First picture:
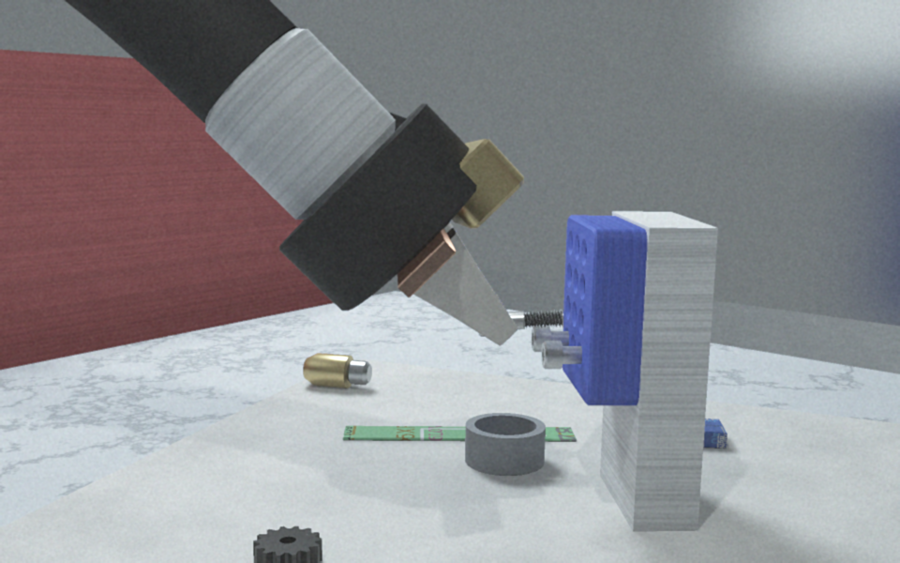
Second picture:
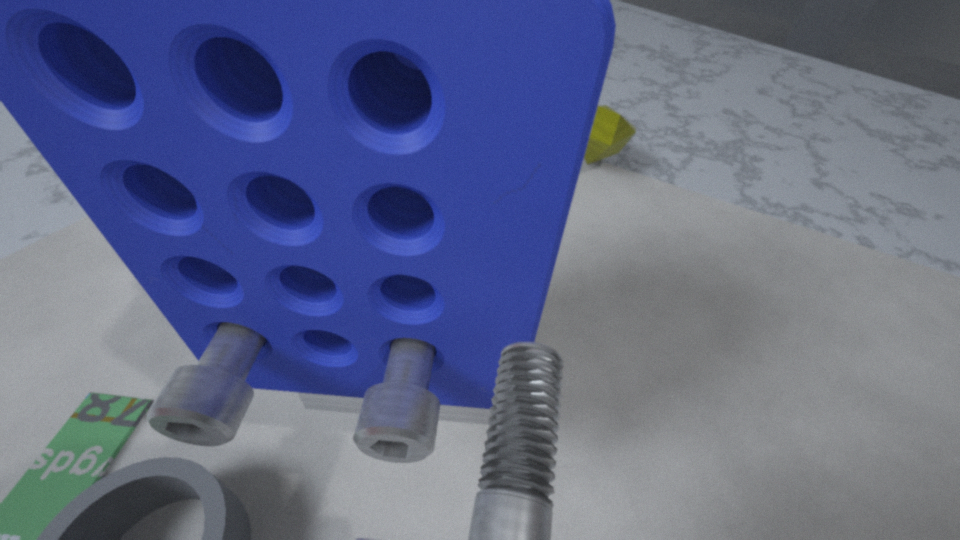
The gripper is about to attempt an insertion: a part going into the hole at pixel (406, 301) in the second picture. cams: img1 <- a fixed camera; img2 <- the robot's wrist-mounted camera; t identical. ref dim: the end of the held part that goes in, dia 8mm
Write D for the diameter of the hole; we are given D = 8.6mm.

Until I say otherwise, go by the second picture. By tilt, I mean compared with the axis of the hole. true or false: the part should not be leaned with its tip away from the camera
false
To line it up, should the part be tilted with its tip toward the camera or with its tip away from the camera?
Tilt it 5° with its tip away from the camera.
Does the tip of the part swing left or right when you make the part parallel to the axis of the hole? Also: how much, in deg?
7° left
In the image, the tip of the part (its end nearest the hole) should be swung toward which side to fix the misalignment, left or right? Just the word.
left
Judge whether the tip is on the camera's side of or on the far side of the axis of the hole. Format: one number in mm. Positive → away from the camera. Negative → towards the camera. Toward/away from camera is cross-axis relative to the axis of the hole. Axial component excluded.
-5.7
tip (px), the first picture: (563, 318)
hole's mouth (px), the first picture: (580, 321)
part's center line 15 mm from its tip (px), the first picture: (527, 320)
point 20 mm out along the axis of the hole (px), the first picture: (536, 321)
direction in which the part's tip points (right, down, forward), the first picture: [1.00, -0.05, -0.06]
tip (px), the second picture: (531, 357)
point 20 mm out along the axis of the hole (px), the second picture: (375, 430)
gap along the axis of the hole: 11.4 mm
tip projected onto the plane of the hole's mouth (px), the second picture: (529, 289)
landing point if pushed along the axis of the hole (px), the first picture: (590, 318)
